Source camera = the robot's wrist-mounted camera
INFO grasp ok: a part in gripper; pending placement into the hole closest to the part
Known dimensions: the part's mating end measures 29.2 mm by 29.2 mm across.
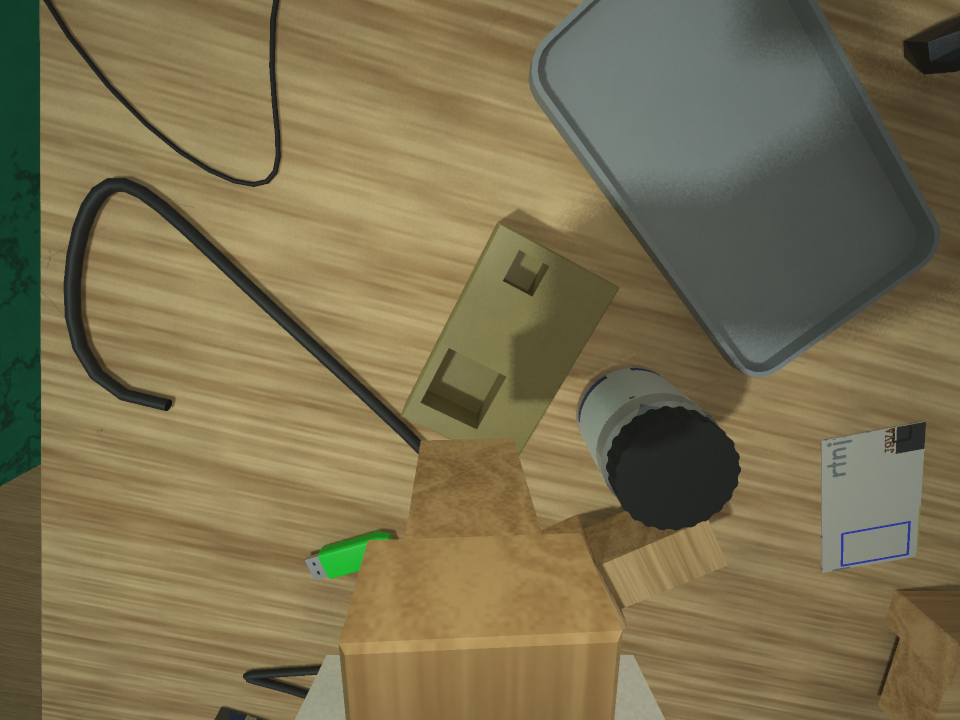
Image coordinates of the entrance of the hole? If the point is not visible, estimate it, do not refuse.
(463, 389)

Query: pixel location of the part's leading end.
(467, 481)

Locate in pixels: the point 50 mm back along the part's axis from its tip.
(474, 595)

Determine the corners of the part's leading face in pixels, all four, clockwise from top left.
(420, 440), (513, 438), (512, 519), (423, 522)

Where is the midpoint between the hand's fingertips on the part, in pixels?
(480, 665)

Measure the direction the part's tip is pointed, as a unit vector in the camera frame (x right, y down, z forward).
[-0.05, -0.25, 0.97]

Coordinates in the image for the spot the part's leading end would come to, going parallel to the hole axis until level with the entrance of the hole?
(469, 402)

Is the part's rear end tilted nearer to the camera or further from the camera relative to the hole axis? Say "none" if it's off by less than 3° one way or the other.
none

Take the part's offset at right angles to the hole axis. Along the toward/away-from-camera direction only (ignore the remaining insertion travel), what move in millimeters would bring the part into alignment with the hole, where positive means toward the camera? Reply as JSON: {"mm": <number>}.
{"mm": 6.2}

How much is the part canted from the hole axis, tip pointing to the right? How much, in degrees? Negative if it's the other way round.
-2

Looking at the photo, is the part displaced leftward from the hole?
No

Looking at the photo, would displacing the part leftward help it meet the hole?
Yes

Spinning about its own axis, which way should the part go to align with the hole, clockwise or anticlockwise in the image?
It should go clockwise.

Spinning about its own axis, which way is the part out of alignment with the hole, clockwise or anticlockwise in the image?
It's out anticlockwise.
